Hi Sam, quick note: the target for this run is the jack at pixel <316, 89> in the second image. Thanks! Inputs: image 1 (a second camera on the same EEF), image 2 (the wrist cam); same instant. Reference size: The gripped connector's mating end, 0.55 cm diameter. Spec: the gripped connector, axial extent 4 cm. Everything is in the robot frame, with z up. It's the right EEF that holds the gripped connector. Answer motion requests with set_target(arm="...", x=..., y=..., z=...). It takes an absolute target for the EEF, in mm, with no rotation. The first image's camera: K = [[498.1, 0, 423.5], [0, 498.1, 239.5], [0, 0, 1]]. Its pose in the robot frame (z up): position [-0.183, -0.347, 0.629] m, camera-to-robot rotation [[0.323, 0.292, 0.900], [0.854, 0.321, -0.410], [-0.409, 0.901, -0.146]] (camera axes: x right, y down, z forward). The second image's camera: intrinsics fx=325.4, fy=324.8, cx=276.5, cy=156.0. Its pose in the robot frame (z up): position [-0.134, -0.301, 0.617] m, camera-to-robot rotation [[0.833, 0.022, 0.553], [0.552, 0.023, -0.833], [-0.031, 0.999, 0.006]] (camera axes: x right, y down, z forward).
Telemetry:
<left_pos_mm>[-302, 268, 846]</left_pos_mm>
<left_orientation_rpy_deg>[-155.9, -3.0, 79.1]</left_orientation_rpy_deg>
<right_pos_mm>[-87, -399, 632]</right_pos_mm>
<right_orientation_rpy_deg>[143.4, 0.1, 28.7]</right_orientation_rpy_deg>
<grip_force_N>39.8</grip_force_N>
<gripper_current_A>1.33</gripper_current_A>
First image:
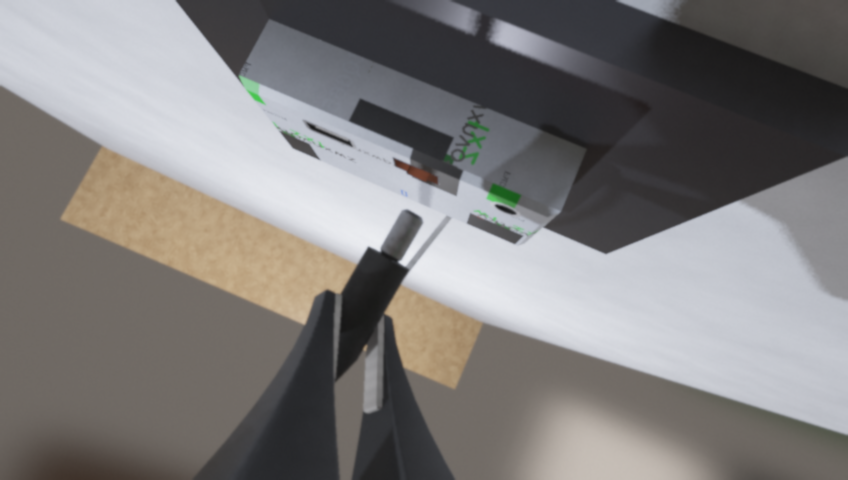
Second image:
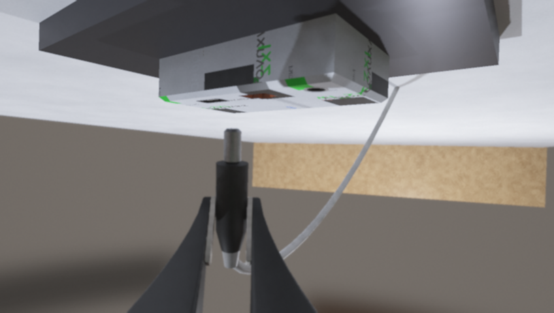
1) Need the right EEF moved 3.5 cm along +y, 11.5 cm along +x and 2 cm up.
set_target(arm="right", x=28, y=-364, z=652)
